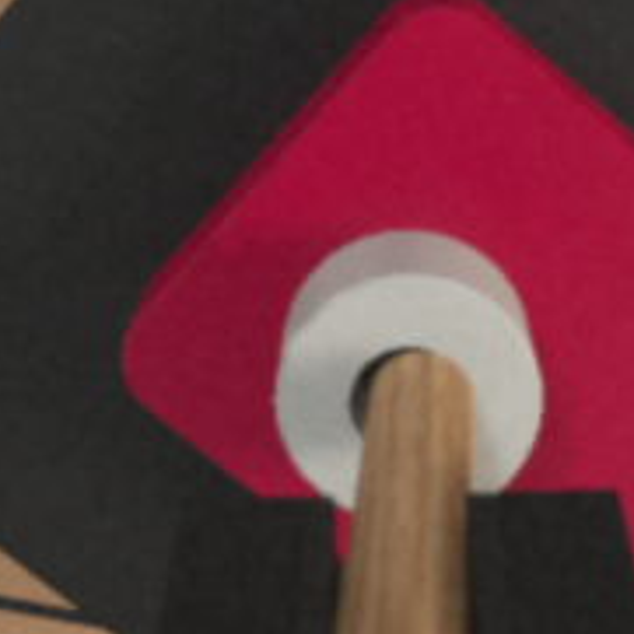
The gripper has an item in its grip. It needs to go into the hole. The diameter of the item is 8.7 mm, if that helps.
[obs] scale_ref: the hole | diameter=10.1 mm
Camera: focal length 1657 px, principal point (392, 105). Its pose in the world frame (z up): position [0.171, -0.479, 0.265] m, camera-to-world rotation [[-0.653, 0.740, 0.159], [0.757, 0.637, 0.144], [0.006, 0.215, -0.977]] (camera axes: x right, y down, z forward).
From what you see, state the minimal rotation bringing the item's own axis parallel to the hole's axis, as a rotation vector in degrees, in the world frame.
[0, -6, 0]

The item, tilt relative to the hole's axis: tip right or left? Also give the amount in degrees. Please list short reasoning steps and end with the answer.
Tip at (421, 398)
30 mm back along its center line: (403, 607)
If it were straight, that would be at (432, 574)
The difference has a component of 30.4 px left
At about 15.08 px/mm, that's 30.4 / 15.08 = 2.0 mm
Its rear end leans asin(2.0 / 30) = 4° that way, so its tip points right
So: right, 4°

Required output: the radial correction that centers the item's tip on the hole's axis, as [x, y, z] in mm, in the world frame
[1.2, -0.4, 0.0]

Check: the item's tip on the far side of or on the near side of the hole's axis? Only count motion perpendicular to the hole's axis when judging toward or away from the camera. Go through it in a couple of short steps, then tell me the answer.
Tip at (421, 398), hole at (408, 403)
Gap along the axis ≈ 0.6 mm
Pushed straight in, it lands at (421, 395)
Its miss has a component of 6.9 px to the near side
Scale that way ≈ 11.15 px/mm
Offset = 6.9 / 11.15 = 0.6 mm
So: near side

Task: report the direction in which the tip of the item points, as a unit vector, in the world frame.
[-0.10, -0.01, -0.99]

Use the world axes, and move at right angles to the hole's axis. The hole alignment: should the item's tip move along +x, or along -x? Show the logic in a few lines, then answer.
Move right ≈ -1.1 mm, along [-0.69, 0.72, 0.00]
Move to the far side ≈ 0.6 mm, along [0.72, 0.69, 0.00]
x: -1.1 × -0.69 + 0.6 × 0.72 = 1.2 mm
So: +x

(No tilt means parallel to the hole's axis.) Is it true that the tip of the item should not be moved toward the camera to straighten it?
Yes

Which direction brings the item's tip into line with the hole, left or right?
left

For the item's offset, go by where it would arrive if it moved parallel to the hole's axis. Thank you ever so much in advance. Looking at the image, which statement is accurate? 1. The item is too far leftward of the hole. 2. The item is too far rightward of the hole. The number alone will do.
2

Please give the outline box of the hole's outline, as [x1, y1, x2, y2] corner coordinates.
[349, 346, 468, 458]

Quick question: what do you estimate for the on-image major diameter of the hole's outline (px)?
119 px

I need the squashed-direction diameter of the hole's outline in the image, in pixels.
111 px

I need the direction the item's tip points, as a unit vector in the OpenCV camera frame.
[0.06, -0.29, 0.95]

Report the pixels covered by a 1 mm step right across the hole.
11.9
